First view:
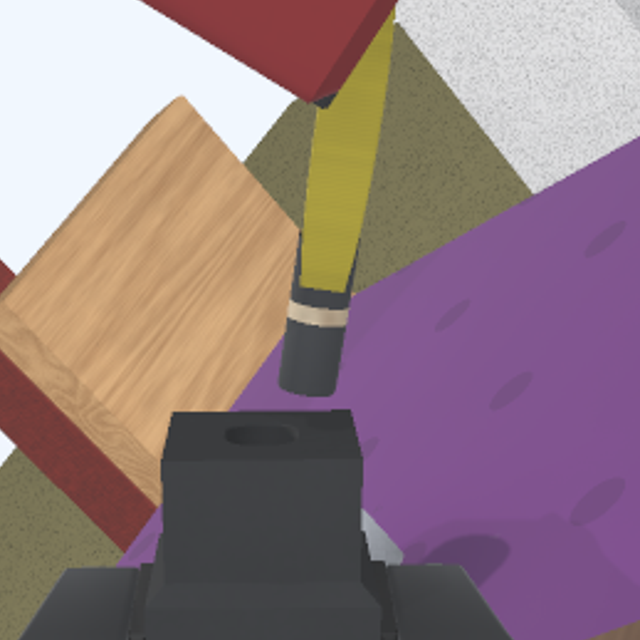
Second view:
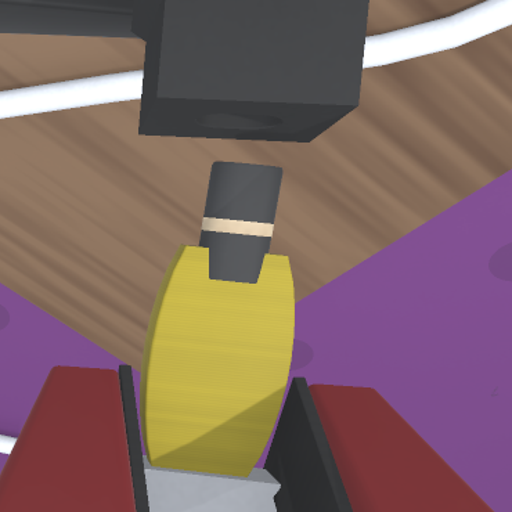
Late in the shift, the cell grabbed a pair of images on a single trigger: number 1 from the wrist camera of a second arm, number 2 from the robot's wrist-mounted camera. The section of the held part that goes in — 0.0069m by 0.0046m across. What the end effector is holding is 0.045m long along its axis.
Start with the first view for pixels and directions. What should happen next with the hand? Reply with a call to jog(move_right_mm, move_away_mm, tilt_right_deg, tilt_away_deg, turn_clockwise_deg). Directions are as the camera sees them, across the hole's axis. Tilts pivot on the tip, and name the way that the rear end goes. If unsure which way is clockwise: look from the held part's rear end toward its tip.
jog(-3.5, -2.0, -8, 3, -3)
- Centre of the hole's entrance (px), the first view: [261, 433]
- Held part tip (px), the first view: [306, 386]
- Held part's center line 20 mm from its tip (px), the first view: [348, 115]
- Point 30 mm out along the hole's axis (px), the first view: [259, 11]
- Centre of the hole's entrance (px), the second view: [238, 121]
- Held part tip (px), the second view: [247, 164]
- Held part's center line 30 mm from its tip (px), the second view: [198, 456]
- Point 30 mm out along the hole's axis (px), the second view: [209, 434]
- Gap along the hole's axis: 3.3 mm
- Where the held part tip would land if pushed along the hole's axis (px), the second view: [250, 131]
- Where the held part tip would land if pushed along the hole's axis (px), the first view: [306, 427]

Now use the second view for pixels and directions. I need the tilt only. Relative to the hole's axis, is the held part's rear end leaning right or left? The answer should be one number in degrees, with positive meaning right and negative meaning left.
-4

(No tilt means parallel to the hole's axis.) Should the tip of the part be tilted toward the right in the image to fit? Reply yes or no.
no

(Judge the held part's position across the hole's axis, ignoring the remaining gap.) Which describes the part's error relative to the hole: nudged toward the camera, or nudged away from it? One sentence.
It's nudged away from the camera.

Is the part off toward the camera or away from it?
away
